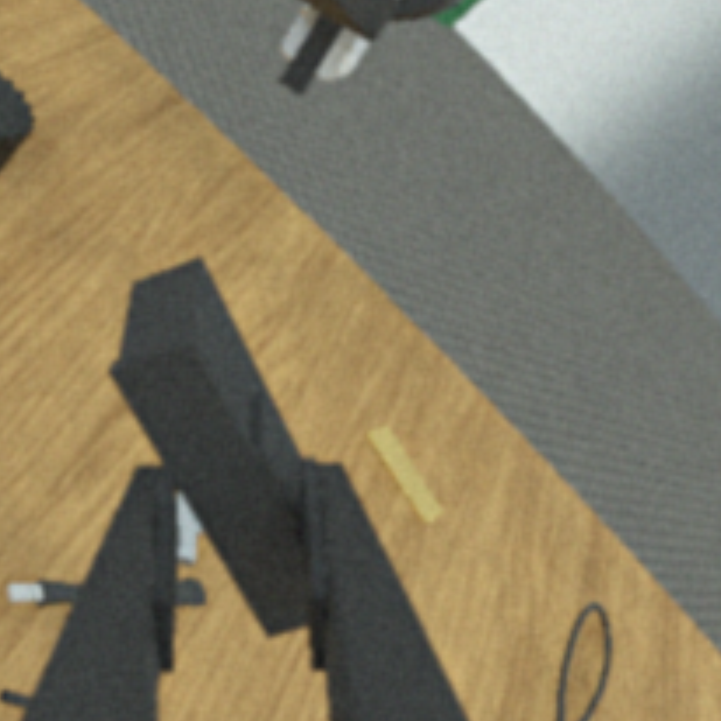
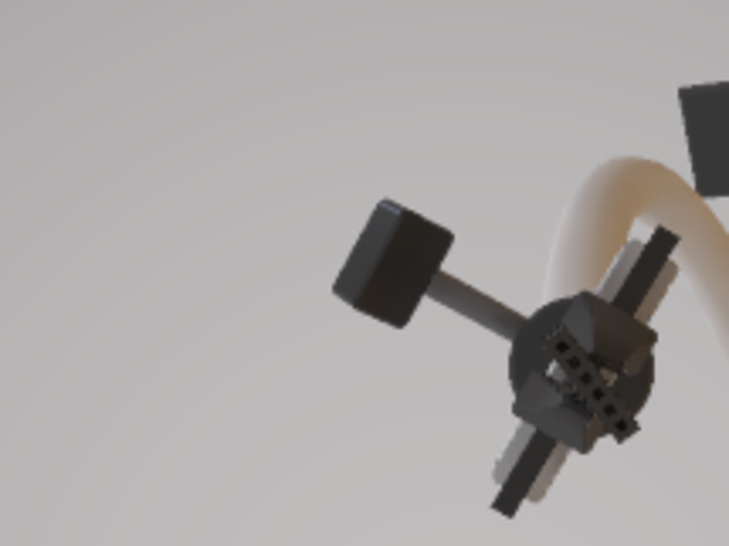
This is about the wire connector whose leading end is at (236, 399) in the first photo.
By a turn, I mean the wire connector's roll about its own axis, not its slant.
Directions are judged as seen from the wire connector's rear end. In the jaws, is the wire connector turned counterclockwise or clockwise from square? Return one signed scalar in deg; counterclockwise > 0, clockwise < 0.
23
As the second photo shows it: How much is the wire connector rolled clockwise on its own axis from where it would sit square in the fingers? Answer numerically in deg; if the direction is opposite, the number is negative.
23
